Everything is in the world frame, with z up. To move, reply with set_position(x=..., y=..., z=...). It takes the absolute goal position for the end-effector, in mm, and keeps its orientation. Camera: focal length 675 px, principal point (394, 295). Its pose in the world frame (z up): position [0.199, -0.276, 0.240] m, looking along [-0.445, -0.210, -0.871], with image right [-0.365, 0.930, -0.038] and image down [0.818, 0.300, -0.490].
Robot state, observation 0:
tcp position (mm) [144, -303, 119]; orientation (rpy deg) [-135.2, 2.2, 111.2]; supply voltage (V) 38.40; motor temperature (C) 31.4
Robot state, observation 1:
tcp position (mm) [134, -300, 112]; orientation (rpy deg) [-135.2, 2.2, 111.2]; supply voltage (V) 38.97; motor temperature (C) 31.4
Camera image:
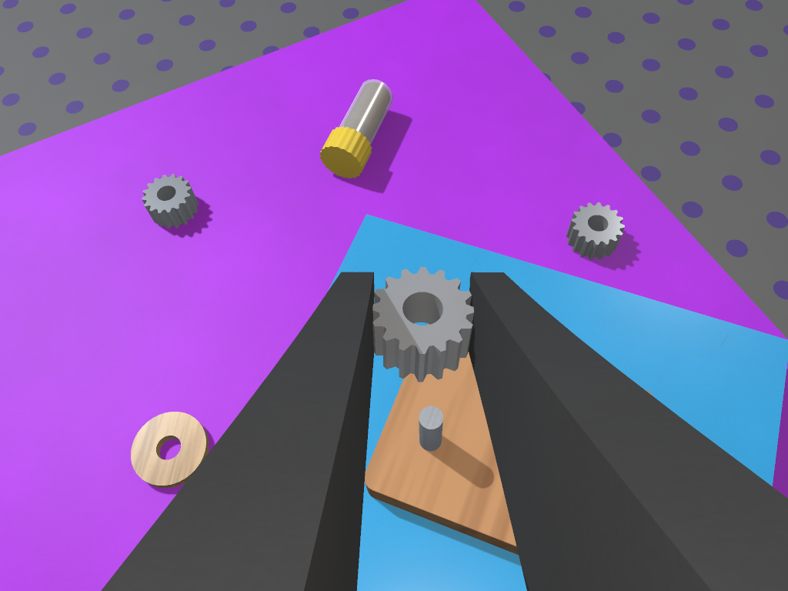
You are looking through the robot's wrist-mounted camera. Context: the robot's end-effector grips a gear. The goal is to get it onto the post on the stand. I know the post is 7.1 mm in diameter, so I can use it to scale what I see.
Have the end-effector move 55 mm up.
set_position(x=134, y=-300, z=167)
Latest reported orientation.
[-135.2, 2.2, 111.2]
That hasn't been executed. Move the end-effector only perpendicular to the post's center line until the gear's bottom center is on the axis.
set_position(x=131, y=-298, z=112)
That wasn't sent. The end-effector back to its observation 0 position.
set_position(x=144, y=-303, z=119)
